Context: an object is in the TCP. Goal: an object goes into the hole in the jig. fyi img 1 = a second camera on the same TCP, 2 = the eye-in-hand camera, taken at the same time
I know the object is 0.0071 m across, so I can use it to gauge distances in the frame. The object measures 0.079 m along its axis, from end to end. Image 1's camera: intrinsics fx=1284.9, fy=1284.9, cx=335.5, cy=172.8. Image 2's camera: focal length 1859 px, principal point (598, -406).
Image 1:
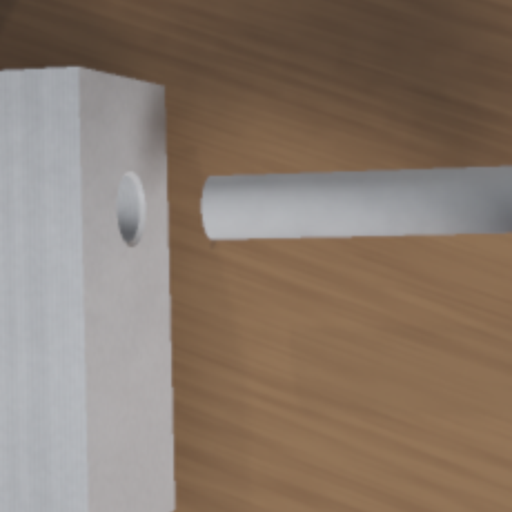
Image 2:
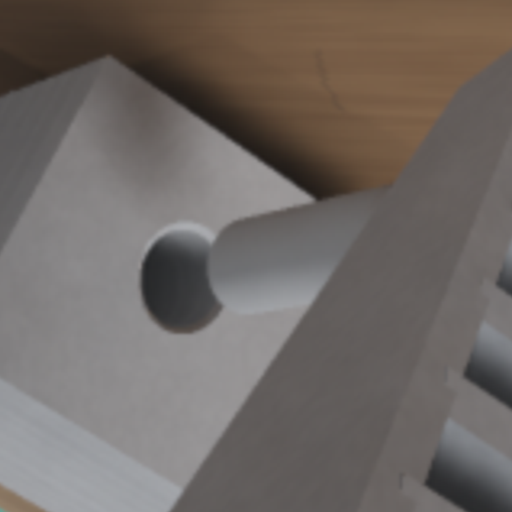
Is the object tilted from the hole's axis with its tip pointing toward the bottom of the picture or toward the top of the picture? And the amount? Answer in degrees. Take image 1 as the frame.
0°
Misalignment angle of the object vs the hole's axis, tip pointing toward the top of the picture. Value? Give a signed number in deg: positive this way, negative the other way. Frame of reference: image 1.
0
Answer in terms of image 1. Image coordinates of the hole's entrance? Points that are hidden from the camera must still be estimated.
(131, 209)
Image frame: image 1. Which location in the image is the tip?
(212, 207)
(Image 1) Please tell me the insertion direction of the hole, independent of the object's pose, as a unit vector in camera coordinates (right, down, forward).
[-0.97, 0.03, 0.22]
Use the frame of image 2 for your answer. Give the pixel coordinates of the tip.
(247, 265)
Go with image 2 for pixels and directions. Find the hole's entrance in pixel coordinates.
(184, 277)
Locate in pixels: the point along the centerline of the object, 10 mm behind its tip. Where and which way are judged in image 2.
(318, 251)
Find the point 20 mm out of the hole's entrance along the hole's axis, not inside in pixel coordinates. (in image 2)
(321, 249)
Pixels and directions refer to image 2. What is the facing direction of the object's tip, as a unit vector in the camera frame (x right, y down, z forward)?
[-0.66, 0.35, 0.67]
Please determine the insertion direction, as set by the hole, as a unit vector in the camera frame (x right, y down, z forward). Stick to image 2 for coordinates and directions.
[-0.66, 0.35, 0.67]
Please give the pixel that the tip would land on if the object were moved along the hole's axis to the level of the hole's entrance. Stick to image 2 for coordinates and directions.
(185, 278)
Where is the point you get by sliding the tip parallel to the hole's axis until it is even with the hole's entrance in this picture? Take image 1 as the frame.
(131, 209)
